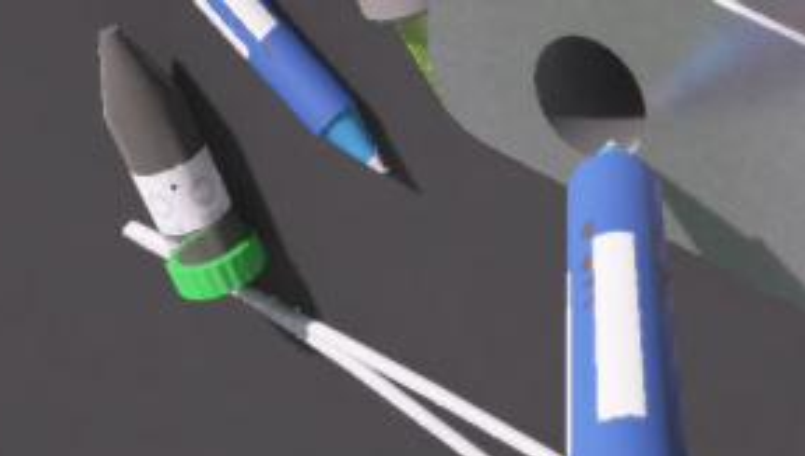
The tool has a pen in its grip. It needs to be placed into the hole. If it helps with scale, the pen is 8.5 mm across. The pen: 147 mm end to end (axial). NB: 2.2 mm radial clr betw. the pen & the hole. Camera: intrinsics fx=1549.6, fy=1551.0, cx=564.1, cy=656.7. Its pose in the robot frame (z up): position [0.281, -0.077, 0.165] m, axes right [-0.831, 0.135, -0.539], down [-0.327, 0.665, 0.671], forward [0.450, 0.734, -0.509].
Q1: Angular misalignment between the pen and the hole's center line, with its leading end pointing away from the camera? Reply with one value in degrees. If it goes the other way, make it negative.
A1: 30
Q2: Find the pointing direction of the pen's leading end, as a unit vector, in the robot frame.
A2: [0.55, 0.09, -0.83]
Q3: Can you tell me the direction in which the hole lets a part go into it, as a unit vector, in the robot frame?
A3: [0.00, 0.00, -1.00]
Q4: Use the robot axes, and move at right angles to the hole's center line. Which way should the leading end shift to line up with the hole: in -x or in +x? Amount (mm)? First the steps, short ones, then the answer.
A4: Move down in the image ≈ -4.5 mm, along [-0.68, 0.73, 0.00]
Move away from the camera ≈ 1.2 mm, along [0.73, 0.68, 0.00]
x: -4.5 × -0.68 + 1.2 × 0.73 = 3.9 mm
So: 3.9 mm +x
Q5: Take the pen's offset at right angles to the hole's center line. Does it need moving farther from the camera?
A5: Yes.
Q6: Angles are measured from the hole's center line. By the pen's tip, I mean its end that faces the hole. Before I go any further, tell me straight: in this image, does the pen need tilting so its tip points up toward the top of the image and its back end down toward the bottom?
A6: No
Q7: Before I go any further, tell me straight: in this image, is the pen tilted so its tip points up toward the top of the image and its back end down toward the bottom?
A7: Yes
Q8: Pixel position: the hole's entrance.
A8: (589, 99)
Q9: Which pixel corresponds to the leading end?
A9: (611, 145)
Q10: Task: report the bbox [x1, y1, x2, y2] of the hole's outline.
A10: [534, 35, 646, 160]
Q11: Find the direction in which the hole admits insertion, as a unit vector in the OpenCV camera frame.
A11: [0.54, -0.67, 0.51]
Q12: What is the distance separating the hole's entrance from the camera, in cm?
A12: 16.0 cm
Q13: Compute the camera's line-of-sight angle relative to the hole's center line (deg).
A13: 44
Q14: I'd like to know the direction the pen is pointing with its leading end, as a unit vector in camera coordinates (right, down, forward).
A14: [0.00, -0.67, 0.74]
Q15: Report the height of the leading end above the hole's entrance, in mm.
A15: 2.9
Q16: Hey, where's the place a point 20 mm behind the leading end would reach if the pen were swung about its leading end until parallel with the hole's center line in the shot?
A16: (494, 257)
